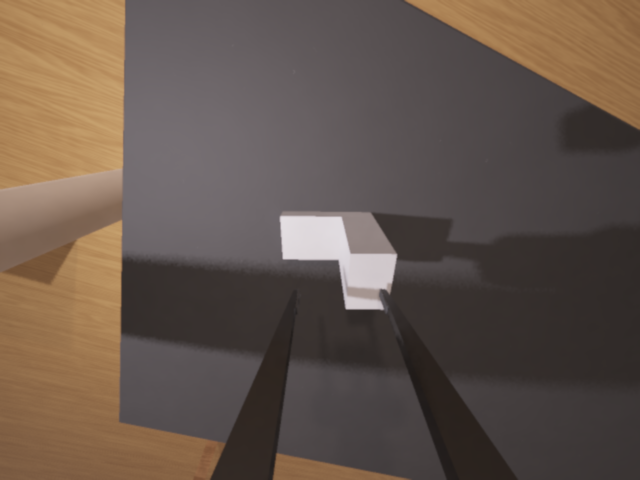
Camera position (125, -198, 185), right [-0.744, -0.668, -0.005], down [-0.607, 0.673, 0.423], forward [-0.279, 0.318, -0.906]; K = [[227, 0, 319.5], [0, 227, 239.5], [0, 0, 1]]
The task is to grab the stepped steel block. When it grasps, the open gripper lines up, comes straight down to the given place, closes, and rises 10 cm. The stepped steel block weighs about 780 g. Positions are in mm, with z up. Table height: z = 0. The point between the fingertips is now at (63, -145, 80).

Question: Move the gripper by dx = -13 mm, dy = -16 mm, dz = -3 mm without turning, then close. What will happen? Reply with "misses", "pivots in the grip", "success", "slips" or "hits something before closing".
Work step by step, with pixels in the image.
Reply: Open fingertips: (336, 284) and (414, 283)
Their height above the table: 77 mm
Way in: clear.
Between the pads: nothing. They close 3 mm short of it.
Answer: misses

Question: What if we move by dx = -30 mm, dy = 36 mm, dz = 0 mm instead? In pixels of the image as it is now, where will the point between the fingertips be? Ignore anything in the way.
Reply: (334, 349)

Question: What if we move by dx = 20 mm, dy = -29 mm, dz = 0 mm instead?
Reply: (351, 235)
